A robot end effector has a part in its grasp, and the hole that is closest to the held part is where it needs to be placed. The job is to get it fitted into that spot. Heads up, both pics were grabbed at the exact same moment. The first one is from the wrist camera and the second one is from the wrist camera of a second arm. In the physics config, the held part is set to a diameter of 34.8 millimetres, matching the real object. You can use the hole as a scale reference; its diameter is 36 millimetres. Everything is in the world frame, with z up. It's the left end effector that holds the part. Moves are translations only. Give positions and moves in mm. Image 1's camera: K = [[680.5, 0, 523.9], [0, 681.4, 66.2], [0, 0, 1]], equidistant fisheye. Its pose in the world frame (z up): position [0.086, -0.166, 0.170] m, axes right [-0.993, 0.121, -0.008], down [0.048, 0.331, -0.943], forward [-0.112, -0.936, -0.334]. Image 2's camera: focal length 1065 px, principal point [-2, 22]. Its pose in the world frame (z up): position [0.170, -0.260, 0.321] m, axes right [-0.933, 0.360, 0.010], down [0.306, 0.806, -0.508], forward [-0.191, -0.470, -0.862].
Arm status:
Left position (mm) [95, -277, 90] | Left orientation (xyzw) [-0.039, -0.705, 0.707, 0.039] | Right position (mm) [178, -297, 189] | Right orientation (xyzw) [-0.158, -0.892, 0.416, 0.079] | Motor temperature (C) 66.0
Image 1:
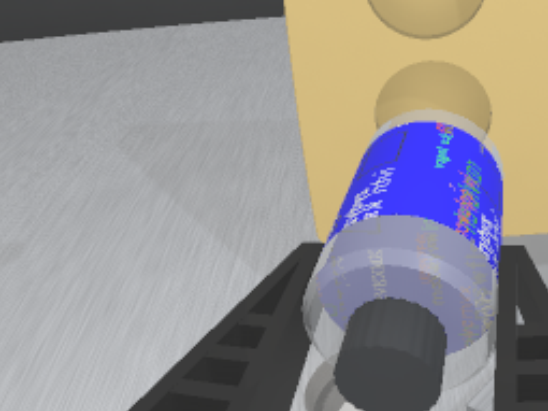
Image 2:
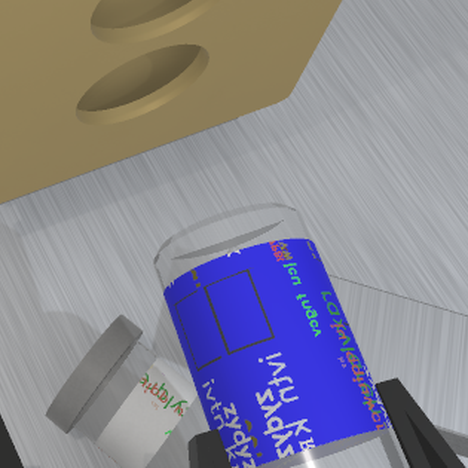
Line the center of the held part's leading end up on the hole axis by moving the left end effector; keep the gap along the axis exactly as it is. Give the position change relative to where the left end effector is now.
[0, 0, -3]

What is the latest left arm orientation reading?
[-0.039, -0.705, 0.707, 0.039]

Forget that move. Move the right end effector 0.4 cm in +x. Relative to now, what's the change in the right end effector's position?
[4, 0, 0]
